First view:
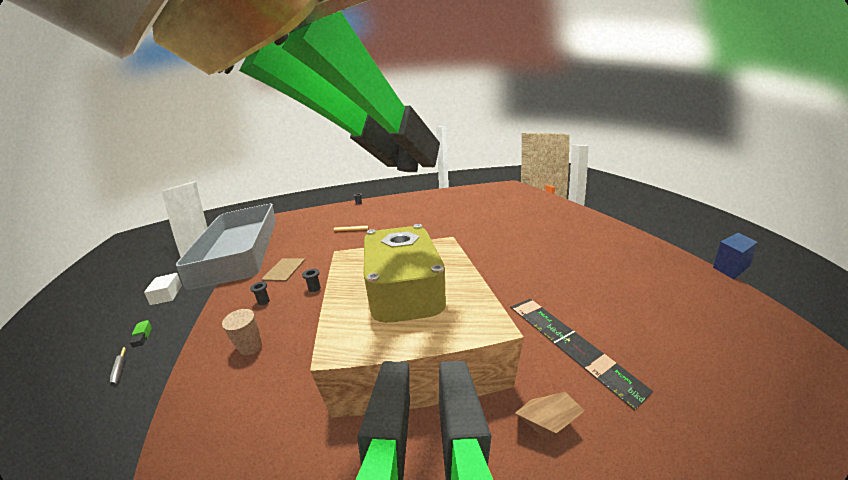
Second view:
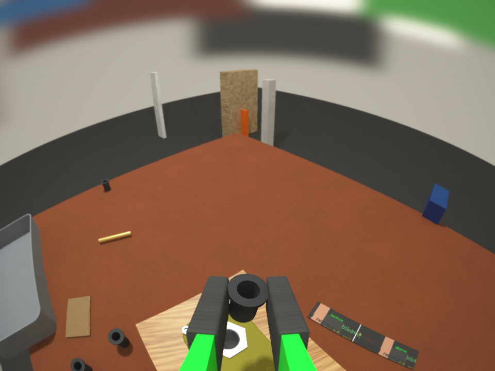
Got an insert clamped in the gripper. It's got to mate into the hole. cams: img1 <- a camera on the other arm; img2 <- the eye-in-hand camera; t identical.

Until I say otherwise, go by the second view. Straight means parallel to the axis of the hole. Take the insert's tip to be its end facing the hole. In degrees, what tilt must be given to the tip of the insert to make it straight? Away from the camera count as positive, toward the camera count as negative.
+4.9°

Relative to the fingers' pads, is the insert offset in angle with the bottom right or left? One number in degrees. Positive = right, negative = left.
-9.2

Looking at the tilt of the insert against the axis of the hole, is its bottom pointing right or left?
left

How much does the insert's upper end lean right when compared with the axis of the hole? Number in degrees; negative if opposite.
+10.1

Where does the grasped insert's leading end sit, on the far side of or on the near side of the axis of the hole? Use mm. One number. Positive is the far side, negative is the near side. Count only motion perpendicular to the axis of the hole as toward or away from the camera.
-2.1

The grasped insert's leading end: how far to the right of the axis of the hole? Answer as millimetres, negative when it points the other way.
+9.9
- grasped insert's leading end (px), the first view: (407, 170)
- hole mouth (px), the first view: (400, 238)
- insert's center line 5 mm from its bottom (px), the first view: (408, 162)
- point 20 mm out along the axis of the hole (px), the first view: (397, 211)
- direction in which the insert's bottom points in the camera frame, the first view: [-0.13, 0.92, 0.36]
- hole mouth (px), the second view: (228, 339)
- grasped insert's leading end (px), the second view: (242, 311)
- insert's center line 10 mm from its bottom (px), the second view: (245, 299)
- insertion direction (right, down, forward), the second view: [0.00, 0.83, 0.55]
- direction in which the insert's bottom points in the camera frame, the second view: [-0.16, 0.88, 0.45]
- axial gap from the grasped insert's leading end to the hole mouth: 47.8 mm
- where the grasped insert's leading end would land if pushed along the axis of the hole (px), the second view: (243, 340)
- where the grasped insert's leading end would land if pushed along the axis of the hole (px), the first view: (412, 240)

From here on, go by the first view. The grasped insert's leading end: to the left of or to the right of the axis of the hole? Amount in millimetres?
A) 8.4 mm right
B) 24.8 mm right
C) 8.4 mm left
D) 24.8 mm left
A

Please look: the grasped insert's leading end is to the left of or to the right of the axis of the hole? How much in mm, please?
right, 8.4 mm
